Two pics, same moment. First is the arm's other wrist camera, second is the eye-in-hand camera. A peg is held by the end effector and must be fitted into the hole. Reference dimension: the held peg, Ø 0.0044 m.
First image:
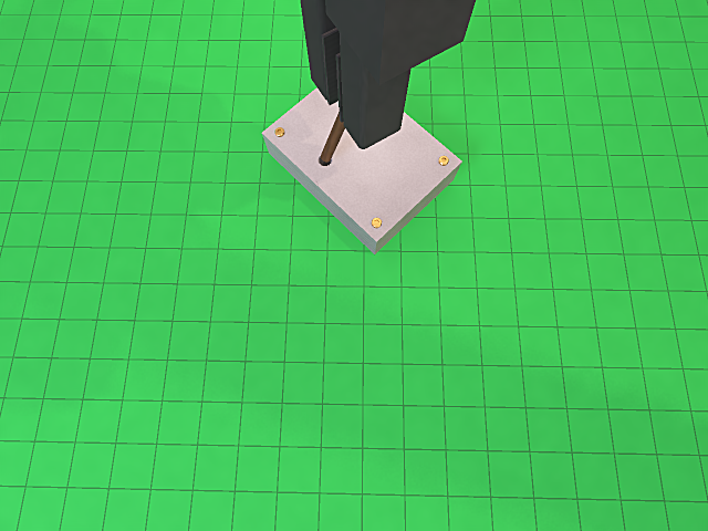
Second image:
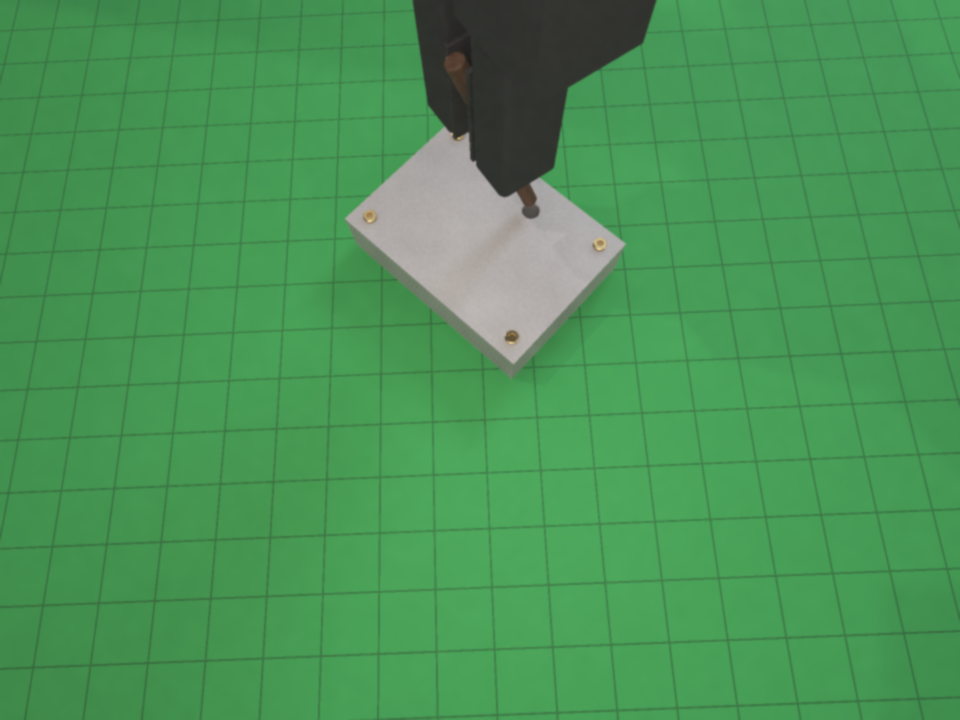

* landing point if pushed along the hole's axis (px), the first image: (326, 162)
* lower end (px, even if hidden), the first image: (325, 157)
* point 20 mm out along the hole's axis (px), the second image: (535, 171)
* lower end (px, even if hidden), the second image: (530, 200)
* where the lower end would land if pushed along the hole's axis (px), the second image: (529, 207)
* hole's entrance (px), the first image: (325, 160)
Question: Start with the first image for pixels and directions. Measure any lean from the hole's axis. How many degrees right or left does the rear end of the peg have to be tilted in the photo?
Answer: 18° left.
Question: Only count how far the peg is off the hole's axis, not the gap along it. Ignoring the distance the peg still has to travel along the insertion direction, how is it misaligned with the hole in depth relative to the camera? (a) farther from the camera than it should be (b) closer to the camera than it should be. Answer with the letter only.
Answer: b
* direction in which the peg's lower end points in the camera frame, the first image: [-0.29, 0.32, 0.90]
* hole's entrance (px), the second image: (530, 210)
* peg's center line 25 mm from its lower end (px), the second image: (506, 157)
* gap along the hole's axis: 3.8 mm
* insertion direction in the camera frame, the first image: [0.01, 0.27, 0.96]
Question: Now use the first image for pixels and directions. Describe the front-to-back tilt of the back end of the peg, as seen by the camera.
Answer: Leaning away from the camera
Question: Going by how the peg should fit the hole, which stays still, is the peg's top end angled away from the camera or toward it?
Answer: The top end is angled 2 degrees away from the camera.
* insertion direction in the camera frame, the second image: [0.02, 0.28, 0.96]
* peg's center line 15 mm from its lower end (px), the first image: (335, 135)
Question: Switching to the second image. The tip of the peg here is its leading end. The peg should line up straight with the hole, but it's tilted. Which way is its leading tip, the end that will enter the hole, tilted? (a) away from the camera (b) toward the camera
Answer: a
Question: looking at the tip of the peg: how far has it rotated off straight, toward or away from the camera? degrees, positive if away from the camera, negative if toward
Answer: +7°
